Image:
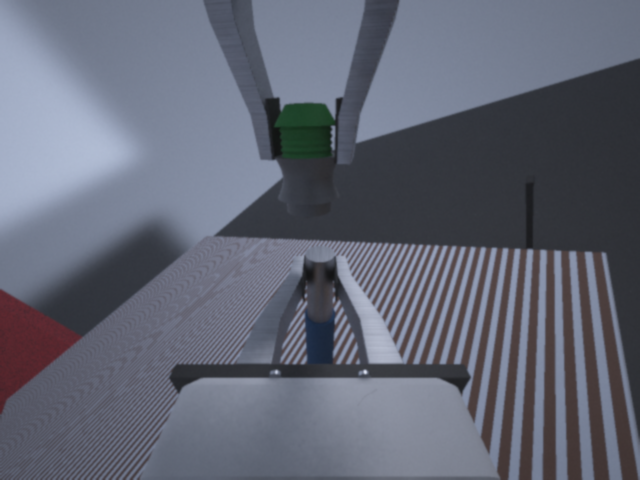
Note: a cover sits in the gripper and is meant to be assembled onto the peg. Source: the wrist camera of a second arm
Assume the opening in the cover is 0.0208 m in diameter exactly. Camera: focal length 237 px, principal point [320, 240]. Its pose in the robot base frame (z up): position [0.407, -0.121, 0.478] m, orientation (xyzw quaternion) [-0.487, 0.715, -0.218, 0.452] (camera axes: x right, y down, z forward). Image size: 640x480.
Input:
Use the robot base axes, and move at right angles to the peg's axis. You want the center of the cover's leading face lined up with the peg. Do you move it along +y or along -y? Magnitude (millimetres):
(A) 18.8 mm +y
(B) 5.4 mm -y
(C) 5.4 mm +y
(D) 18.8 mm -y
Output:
B
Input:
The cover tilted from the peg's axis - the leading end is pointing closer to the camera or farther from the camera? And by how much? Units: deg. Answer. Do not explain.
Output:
5° closer
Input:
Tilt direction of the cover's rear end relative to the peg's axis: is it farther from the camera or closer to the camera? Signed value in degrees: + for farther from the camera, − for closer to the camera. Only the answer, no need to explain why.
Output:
5
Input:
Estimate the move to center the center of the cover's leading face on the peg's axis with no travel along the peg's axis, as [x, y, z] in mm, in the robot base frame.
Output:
[-1.8, -5.4, -2.6]
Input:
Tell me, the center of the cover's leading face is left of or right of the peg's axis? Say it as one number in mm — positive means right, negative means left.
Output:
-6.1
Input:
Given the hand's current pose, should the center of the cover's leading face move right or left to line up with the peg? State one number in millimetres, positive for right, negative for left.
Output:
6.1
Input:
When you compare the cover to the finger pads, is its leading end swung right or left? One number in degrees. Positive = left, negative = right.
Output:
-2
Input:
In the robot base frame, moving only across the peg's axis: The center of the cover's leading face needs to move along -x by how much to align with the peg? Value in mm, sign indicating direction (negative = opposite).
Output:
1.8
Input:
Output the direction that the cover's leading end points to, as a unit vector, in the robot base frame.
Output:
[-0.09, 0.43, -0.90]
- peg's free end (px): [320, 253]
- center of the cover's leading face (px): [309, 210]
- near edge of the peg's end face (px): [320, 262]
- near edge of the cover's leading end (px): [309, 217]
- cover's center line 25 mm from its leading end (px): [307, 166]
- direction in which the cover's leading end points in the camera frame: [0.02, 0.91, 0.42]
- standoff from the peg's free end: 30.0 mm
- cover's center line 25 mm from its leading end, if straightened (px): [308, 167]
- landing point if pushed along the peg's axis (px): [310, 252]
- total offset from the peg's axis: 6.3 mm
